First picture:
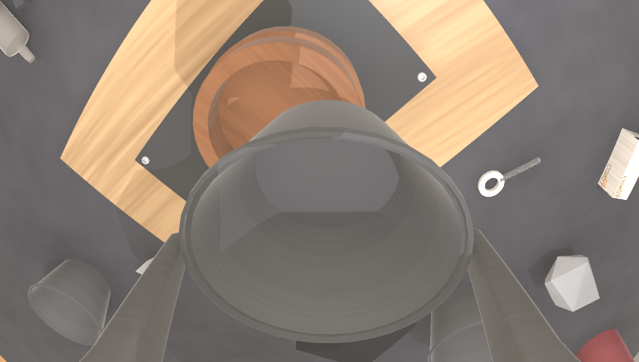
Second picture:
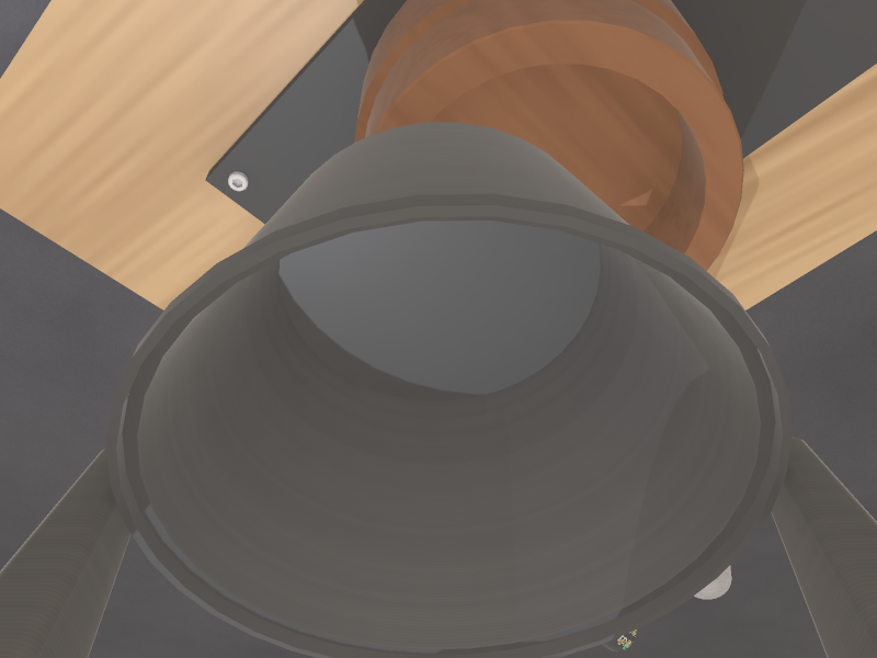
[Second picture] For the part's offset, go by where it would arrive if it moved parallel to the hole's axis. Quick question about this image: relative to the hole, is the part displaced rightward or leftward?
It's displaced leftward.
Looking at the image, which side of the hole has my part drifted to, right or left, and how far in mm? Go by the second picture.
Left, 19.1 mm
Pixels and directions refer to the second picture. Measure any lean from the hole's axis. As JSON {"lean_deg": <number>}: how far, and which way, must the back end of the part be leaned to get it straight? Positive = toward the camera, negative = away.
{"lean_deg": -3}
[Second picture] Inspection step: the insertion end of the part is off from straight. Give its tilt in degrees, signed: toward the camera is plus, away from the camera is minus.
-3°
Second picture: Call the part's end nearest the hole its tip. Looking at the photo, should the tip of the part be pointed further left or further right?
It should be pointed further right.
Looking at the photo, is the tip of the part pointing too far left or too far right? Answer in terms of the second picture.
It's pointing too far left.
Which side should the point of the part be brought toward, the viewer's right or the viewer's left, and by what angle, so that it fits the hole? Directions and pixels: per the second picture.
The viewer's right, 2°
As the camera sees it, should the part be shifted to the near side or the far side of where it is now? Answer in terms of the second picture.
the far side
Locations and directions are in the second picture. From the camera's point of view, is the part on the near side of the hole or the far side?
The near side.
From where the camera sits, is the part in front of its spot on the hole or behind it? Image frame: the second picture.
in front
